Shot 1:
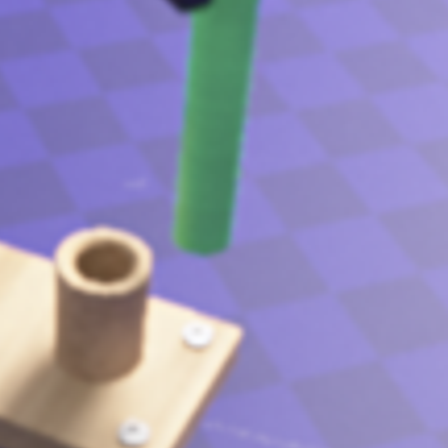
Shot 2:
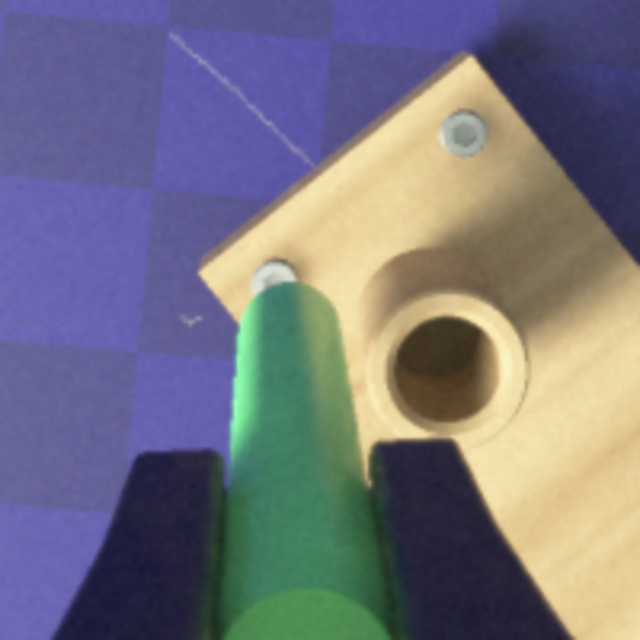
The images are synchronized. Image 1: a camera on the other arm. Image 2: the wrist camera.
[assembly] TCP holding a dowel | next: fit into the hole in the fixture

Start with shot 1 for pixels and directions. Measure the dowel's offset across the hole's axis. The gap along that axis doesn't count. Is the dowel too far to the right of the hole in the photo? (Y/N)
Y

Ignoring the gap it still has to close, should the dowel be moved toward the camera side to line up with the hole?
Yes
